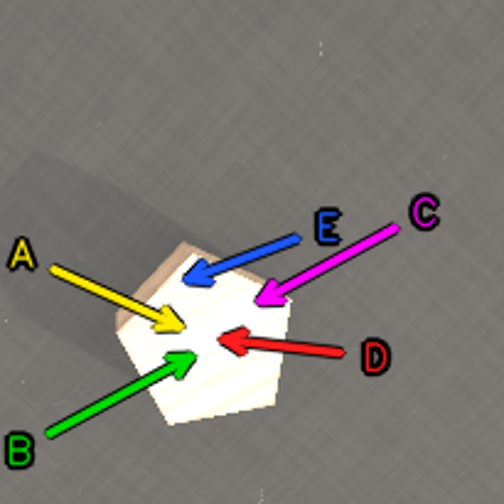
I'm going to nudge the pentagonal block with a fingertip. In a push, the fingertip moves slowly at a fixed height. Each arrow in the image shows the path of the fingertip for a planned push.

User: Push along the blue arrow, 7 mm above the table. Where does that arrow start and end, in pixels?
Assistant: From [296, 238] to [188, 279]

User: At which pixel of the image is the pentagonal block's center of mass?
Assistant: [203, 332]

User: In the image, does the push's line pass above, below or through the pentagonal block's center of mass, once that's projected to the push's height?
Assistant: Above it

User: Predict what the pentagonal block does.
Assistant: It slides, and turns counterclockwise by about 25° (seen from above).
